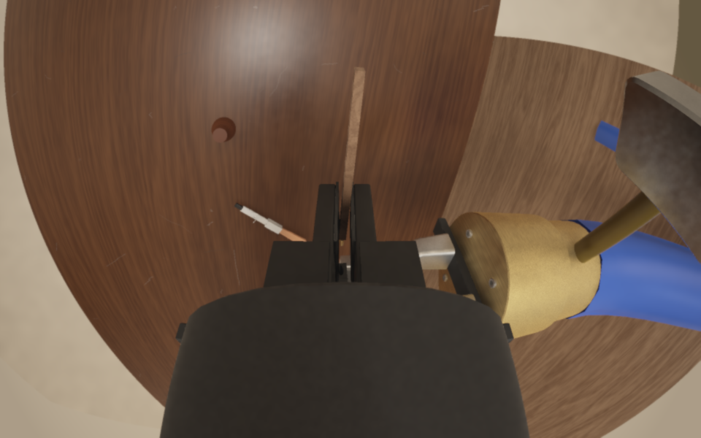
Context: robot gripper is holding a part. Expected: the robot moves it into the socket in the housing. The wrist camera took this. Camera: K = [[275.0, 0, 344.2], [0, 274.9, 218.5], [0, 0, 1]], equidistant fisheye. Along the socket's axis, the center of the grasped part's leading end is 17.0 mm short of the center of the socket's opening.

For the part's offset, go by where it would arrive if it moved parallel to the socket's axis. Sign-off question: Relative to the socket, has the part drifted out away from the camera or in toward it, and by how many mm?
Out away from the camera, 3 mm
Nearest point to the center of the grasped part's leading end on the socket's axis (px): (341, 246)
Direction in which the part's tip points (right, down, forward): [-0.08, 0.77, 0.64]
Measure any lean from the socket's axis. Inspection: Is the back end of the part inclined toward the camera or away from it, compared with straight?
The back end is inclined 2.5° away from the camera.
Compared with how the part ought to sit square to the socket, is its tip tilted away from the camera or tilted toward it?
Toward it
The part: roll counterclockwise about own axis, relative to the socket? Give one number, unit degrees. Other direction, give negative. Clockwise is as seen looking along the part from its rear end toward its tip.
-3.8
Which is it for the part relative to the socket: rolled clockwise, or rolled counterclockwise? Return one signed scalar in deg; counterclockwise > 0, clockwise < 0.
-3.8
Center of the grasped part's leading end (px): (341, 241)
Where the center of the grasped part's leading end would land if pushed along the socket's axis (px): (340, 266)
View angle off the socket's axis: 37.1°
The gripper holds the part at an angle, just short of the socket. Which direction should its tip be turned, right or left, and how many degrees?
Right, 3.1 degrees
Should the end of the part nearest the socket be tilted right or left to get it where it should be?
right
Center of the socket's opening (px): (340, 270)
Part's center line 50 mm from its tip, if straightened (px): (344, 133)
